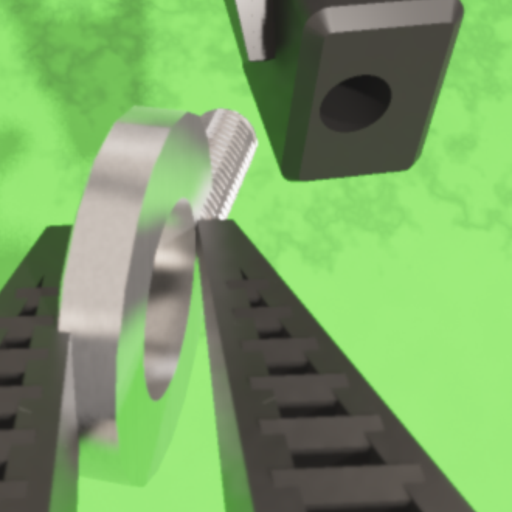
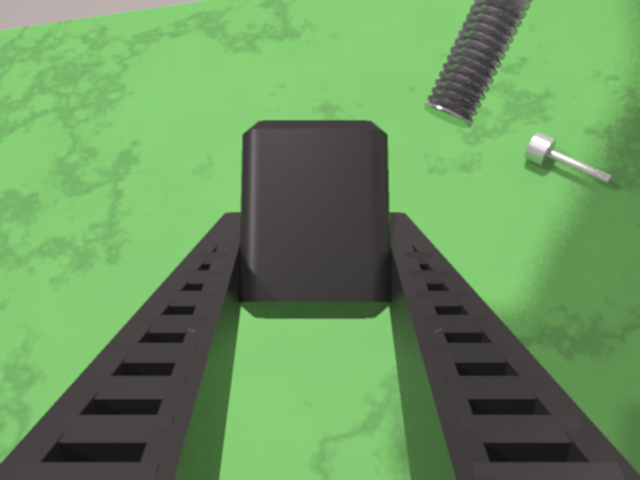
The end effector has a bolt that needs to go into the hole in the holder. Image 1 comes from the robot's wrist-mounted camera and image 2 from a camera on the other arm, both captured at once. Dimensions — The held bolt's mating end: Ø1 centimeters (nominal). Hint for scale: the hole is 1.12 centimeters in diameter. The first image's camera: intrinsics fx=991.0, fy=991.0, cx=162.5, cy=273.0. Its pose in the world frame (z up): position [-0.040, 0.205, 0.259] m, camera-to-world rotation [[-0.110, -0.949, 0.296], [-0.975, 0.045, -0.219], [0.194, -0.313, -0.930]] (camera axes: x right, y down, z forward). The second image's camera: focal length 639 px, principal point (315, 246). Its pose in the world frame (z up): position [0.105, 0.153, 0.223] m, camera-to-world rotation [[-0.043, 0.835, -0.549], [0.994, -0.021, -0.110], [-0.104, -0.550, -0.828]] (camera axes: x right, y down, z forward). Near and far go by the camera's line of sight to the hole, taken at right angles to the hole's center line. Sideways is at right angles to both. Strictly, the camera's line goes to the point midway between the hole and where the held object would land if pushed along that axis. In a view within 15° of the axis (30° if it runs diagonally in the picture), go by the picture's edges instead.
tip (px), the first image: (223, 138)
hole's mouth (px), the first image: (355, 104)
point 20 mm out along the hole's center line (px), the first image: (399, 198)
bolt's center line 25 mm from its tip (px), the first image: (181, 223)
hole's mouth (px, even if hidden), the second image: (329, 148)
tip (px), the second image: (446, 117)
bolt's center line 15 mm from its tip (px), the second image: (483, 42)
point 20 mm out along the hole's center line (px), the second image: (329, 48)
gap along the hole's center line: 5.6 mm
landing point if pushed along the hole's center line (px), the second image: (447, 146)
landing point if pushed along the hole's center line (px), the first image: (215, 113)
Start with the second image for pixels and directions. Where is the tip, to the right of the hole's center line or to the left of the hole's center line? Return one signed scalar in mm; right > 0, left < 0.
21.6
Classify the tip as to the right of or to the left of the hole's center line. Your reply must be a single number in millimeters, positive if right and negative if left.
21.6
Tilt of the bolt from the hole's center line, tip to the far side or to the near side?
far side
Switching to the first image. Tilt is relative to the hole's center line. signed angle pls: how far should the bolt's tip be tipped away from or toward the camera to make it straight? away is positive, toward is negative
-25.7°
